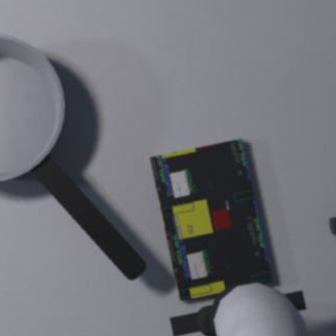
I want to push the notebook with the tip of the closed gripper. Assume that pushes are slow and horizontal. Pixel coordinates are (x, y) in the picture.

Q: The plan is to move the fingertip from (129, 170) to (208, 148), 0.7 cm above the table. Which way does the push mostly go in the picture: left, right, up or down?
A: right

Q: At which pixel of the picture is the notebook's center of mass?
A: (210, 219)

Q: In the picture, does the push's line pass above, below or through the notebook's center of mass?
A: Above it

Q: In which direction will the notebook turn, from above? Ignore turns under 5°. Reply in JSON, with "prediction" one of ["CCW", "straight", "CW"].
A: {"prediction": "CW"}
